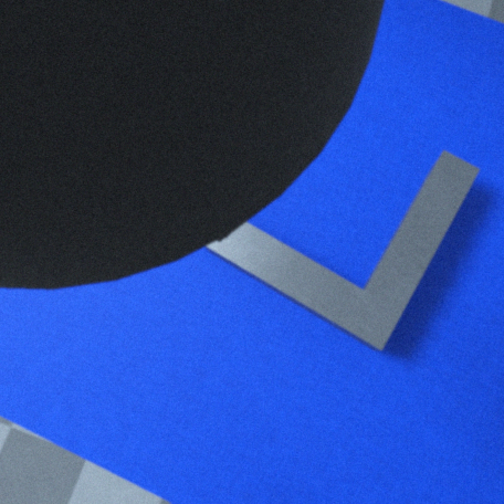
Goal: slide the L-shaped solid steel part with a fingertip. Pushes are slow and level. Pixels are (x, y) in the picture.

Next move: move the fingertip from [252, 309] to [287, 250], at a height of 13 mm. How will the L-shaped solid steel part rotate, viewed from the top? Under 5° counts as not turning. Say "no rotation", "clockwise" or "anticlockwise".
clockwise

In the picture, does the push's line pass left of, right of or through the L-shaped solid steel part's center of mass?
Left of it

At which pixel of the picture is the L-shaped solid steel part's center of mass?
[353, 259]

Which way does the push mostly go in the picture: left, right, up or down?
up
